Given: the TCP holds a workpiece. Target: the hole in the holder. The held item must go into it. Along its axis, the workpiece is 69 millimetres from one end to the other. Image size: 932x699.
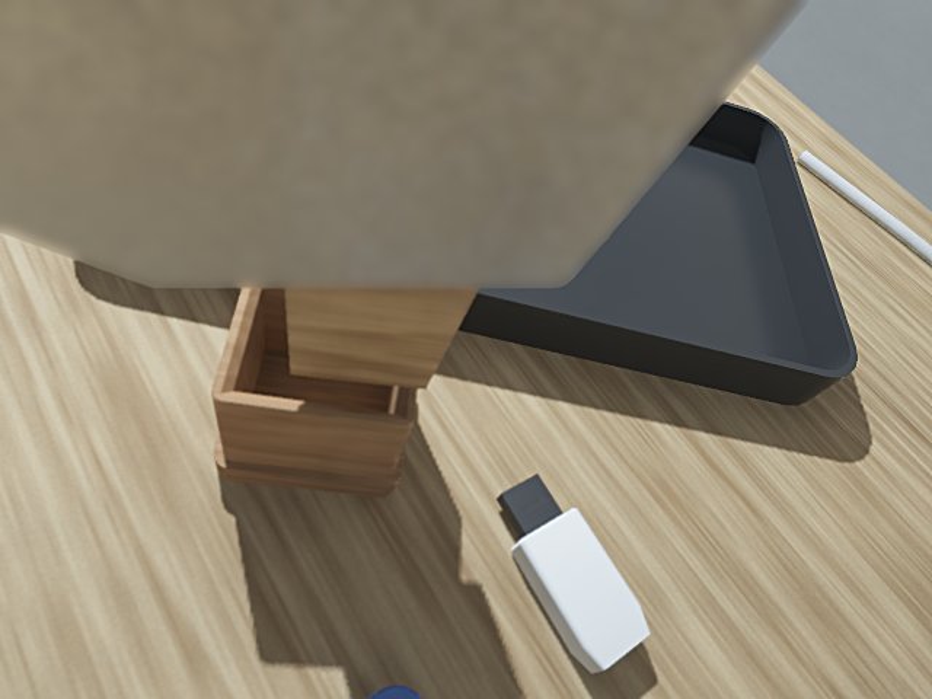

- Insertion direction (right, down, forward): [-0.25, 0.53, 0.81]
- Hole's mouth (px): (328, 343)
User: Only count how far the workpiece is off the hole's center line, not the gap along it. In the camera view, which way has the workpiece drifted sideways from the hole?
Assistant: To the right
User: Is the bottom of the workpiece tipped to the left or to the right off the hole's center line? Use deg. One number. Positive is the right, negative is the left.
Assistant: 0
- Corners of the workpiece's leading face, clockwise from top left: (309, 286), (426, 303), (421, 386), (296, 372)
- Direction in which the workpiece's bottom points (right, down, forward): [-0.23, 0.39, 0.89]
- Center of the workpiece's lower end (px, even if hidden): (364, 335)
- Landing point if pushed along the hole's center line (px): (361, 350)
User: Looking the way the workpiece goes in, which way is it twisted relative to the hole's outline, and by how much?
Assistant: Counterclockwise, 2°
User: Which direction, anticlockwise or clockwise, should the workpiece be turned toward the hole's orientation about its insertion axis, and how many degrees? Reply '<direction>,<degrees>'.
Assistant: clockwise,2
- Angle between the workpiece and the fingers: 15°
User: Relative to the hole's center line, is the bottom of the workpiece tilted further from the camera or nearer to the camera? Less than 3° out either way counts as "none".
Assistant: Further
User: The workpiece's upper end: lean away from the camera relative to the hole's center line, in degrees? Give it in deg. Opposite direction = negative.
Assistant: -9
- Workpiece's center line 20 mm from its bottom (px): (374, 287)
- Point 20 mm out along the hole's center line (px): (334, 283)
